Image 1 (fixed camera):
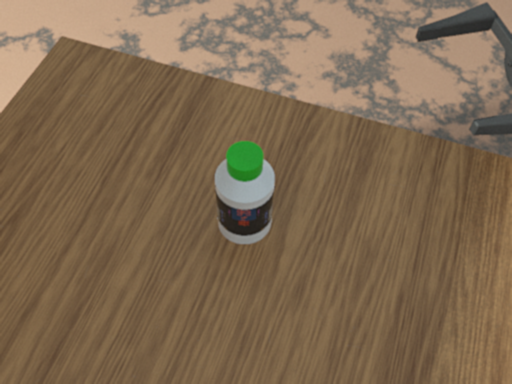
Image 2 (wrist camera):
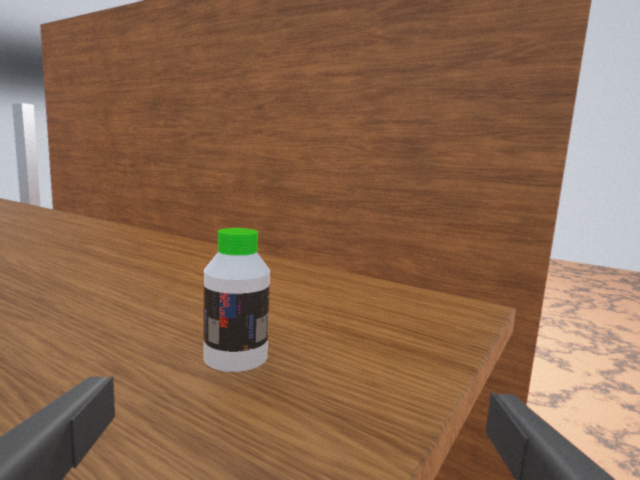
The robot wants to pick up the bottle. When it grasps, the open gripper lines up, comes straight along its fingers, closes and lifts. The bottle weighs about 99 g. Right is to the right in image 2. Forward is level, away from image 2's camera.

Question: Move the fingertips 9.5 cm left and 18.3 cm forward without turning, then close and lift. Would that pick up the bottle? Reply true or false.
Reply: false

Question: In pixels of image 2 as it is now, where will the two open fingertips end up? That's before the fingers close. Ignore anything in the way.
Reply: (101, 246) and (254, 253)

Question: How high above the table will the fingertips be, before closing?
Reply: 8.1 cm
